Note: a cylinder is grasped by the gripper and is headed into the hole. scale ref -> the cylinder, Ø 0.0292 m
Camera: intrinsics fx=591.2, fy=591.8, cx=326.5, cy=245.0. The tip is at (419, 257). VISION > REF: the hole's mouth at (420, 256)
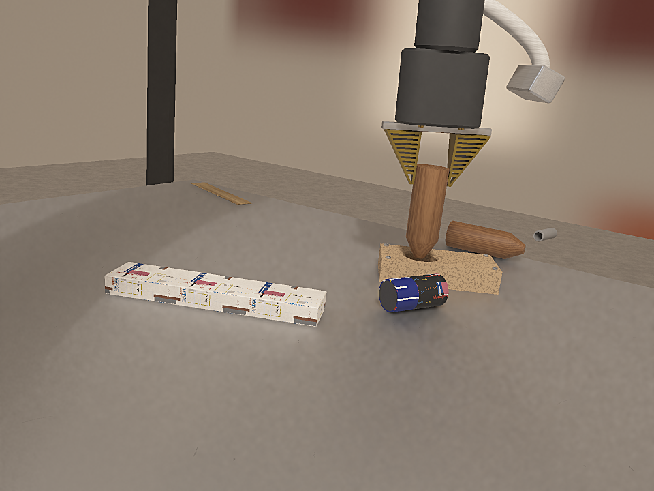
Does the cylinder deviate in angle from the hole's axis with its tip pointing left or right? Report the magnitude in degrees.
0.3° left
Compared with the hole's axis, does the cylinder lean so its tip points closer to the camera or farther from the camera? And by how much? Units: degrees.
0.2° closer
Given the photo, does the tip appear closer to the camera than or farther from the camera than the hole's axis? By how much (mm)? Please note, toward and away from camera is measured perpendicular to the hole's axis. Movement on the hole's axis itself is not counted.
Can't tell exactly from this view: somewhere between 8 mm closer and 6 mm farther. I'd look again from closer, or from another side.
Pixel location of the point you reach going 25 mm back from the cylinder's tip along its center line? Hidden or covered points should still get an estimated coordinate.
(423, 230)
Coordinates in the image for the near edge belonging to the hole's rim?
(420, 260)
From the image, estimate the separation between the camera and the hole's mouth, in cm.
54.7 cm
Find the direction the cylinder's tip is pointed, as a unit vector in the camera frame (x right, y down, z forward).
[-0.10, 0.96, 0.27]
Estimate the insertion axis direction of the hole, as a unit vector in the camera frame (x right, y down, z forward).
[-0.09, 0.96, 0.28]
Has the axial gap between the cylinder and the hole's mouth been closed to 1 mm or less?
yes
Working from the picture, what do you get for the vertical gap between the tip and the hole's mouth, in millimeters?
1
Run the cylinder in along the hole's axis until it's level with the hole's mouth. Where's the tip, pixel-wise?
(419, 257)
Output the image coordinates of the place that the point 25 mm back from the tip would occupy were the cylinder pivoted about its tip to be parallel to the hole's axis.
(422, 230)
